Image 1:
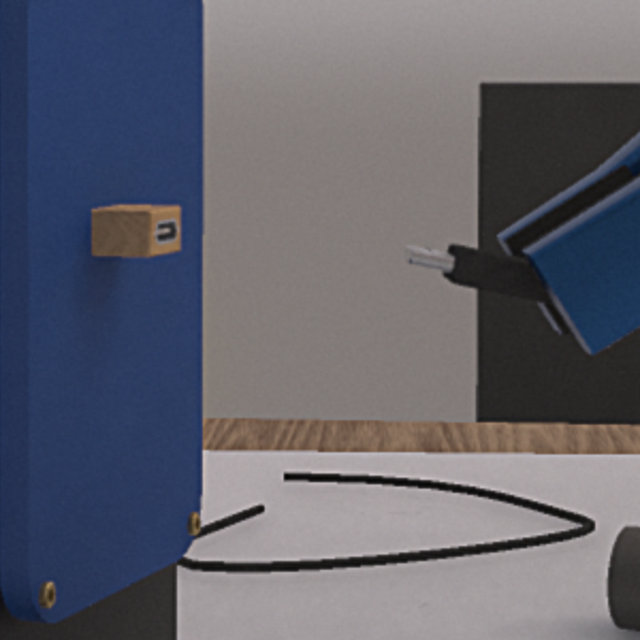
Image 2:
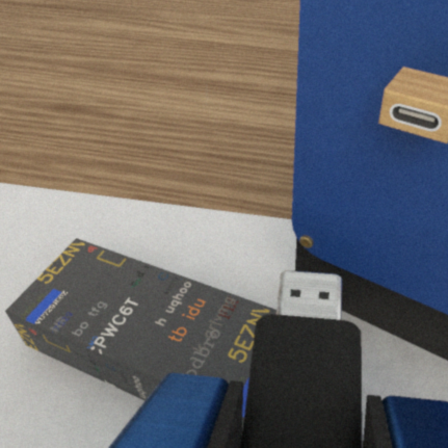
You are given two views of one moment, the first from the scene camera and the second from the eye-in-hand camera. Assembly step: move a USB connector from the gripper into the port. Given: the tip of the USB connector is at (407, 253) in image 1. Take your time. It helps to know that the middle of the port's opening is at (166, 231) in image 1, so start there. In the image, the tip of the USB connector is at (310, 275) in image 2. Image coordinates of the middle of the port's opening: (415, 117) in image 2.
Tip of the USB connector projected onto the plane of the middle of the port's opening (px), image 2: (413, 127)

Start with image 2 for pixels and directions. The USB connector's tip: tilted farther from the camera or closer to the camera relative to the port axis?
Closer

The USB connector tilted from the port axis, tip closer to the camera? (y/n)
Yes

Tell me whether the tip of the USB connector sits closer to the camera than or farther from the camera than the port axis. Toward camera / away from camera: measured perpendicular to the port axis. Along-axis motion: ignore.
Farther

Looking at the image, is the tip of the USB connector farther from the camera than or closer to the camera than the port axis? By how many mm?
Farther, 2.0 mm
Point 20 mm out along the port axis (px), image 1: (280, 235)
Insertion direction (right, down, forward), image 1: [-0.92, -0.02, 0.40]
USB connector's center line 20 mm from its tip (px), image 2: (301, 436)

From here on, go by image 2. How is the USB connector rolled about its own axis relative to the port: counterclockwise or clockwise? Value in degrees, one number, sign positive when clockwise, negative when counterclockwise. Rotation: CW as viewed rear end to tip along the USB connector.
2
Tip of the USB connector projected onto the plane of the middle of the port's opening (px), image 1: (166, 244)
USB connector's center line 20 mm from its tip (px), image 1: (530, 280)

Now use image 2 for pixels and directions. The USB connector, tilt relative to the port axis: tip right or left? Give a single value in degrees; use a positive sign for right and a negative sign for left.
-27
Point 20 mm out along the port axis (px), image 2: (373, 176)

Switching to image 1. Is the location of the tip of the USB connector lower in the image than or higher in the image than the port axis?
Lower

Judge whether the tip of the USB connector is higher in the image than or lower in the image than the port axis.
Lower

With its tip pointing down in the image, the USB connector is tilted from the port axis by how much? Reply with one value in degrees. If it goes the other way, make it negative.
-10

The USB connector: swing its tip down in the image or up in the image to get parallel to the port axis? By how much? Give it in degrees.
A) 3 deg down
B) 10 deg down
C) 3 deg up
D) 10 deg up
B
